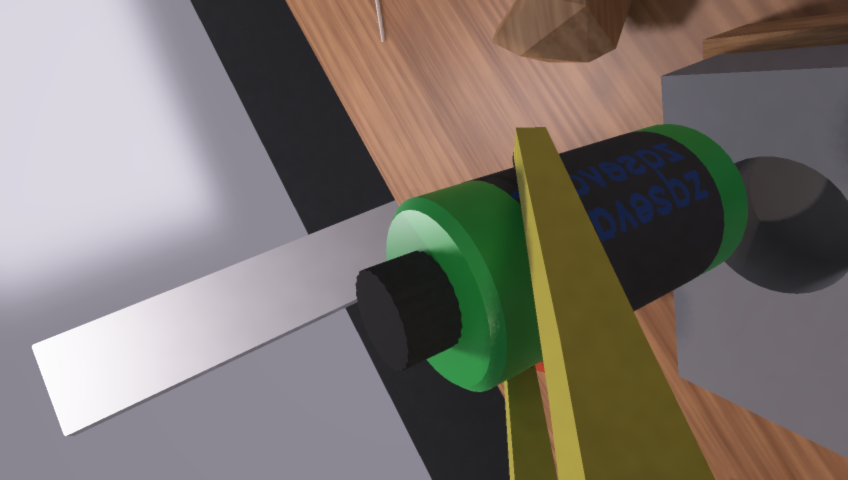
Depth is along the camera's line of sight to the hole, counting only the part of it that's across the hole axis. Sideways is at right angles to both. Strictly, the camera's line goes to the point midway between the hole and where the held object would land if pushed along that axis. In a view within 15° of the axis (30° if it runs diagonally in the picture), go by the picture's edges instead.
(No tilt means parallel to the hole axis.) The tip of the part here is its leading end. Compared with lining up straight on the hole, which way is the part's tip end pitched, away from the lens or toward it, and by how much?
Away from the lens, 5°

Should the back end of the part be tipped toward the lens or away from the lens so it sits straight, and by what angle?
Away from the lens, 5°

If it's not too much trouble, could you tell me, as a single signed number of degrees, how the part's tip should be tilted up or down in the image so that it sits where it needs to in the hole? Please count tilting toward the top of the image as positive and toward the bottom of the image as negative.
+3°

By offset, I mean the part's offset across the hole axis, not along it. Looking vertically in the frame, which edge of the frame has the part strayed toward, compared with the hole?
The top edge

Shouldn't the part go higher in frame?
No
